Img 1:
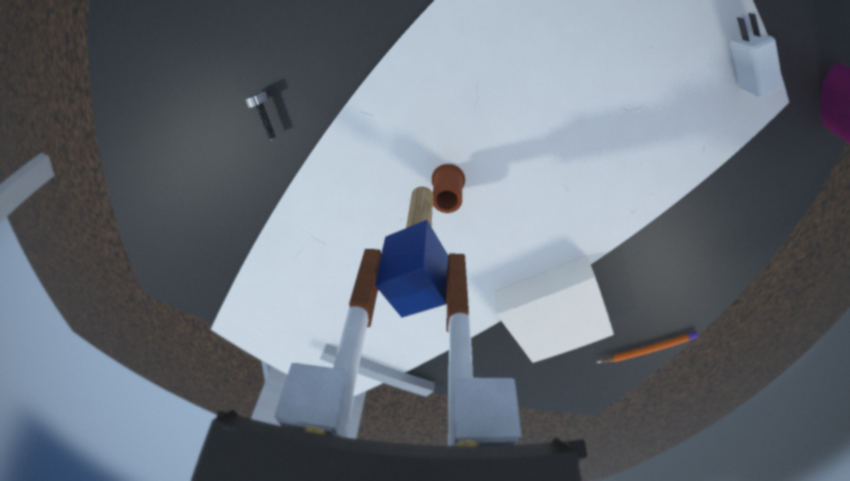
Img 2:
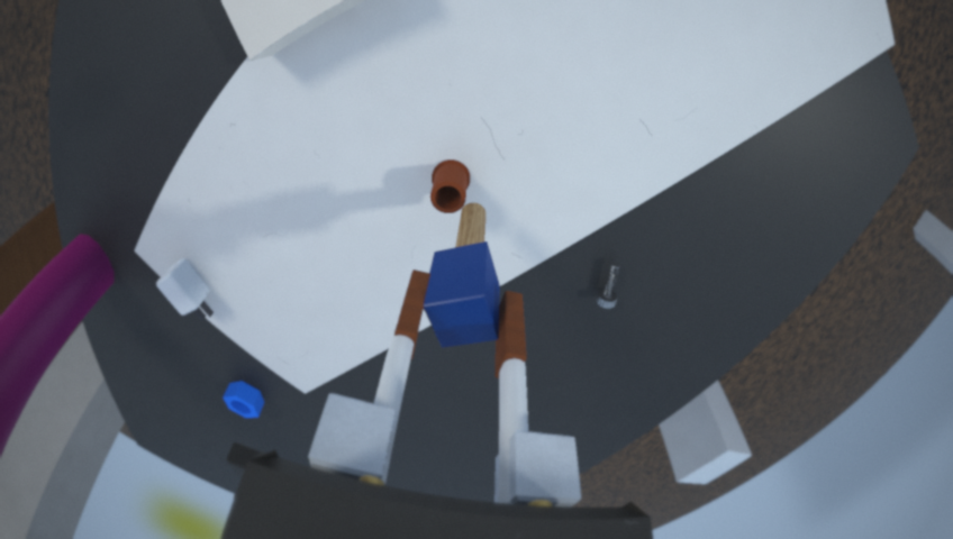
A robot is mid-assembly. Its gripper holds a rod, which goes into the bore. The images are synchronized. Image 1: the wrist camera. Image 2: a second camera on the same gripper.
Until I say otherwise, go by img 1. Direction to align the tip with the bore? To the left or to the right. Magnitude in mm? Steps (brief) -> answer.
Tip at (422, 196), bore at (446, 200)
Gap along the axis ≈ 3.8 mm
Pushed straight in, it lands at (422, 192)
Its miss has a component of 24.9 px to the left
Scale that way ≈ 1.7 px/mm
Offset = 24.9 / 1.7 = 14.6 mm
Answer: 14.6 mm right
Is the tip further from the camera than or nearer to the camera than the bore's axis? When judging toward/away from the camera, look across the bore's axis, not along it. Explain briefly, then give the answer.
Img 1: tip at (422, 196), bore at (446, 200)
Img 2: tip at (473, 213), bore at (448, 197)
Let g be the gap along the axis, d the offset away from img 1's camera, and s the offset to the right in img 1
s ≈ -14.7 mm
In img 1 it looks -1.5 mm out along the axis: 0.52 g + 0.85 d + 0.06 s = -1.5
In img 2 it looks 6.2 mm out along the axis: 0.43 g - 0.89 d - 0.13 s = 6.2
Solving: g = 3.7 mm, d = -3.0 mm
Answer: nearer
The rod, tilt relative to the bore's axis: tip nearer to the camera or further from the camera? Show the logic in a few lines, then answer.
If it were straight, the rod would be seen about 31° from end-on
It's seen about 29° from end-on
Its rear end leans 31 - 29 = 2° nearer to the camera, so its tip points further from the camera
Answer: further
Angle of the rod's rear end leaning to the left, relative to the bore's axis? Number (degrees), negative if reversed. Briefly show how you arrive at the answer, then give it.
Tip at (422, 196)
50 mm back along its center line: (416, 249)
If it were straight, that would be at (411, 251)
The difference has a component of 4.5 px to the right
At about 2.19 px/mm, that's 4.5 / 2.19 = 2.1 mm
Its rear end leans asin(2.1 / 50) = 2° that way, so its tip points to the left
Answer: -2
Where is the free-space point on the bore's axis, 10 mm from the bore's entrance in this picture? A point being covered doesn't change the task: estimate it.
(446, 209)
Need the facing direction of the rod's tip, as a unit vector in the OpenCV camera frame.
[0.05, -0.60, 0.80]
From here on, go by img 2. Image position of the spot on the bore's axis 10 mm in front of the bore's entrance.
(446, 206)
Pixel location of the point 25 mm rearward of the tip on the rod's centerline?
(470, 239)
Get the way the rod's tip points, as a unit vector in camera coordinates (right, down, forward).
[0.05, -0.60, 0.80]
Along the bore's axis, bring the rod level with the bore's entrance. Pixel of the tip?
(473, 210)
